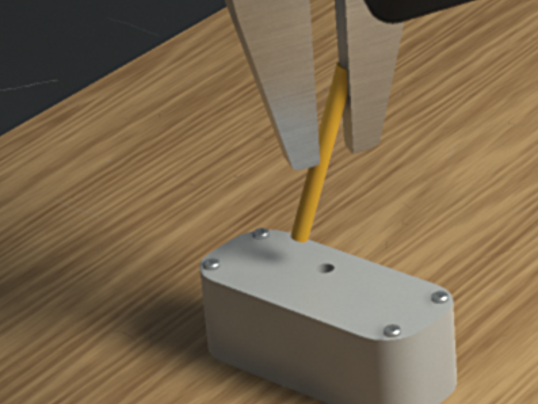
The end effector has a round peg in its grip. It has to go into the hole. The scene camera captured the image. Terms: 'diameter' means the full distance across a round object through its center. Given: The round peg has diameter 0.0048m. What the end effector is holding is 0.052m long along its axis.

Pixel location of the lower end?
(299, 237)
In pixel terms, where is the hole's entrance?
(324, 268)
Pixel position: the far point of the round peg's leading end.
(298, 233)
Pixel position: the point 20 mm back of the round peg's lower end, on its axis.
(316, 173)
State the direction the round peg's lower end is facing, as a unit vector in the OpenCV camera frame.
[-0.28, 0.86, 0.42]
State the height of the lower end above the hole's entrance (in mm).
7.7
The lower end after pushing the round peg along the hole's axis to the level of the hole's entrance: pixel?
(301, 262)
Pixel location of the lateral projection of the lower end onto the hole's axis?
(323, 243)
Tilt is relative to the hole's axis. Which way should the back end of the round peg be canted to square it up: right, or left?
It should be canted left.
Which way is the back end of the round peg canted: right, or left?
It's canted right.
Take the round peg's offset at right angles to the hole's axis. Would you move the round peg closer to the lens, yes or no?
Yes
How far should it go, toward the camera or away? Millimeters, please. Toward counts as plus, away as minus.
+4.1 mm
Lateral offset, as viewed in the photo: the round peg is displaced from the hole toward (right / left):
Left
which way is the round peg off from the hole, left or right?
left
